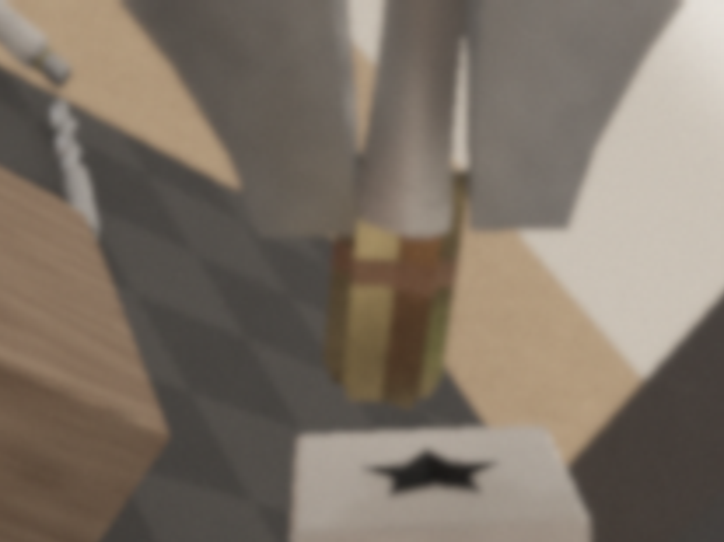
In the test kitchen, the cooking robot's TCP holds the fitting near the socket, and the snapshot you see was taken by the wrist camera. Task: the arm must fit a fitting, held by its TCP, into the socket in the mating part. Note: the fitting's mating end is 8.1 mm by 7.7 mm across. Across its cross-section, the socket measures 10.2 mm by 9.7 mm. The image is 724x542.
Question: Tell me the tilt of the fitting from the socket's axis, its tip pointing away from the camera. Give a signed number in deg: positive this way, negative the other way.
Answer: -1
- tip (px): [380, 393]
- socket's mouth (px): [431, 472]
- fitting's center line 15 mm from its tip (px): [409, 143]
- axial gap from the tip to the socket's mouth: 5.4 mm
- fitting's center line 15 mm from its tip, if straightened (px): [368, 140]
